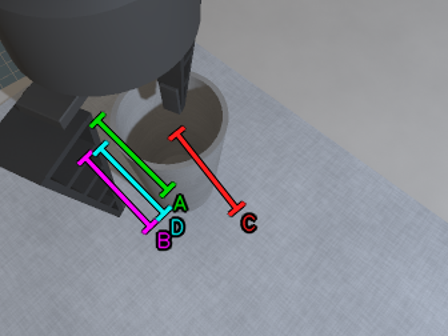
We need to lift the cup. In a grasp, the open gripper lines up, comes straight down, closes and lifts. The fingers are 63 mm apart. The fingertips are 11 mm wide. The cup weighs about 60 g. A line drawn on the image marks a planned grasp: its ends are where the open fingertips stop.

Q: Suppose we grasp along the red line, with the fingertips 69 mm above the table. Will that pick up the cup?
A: Yes.
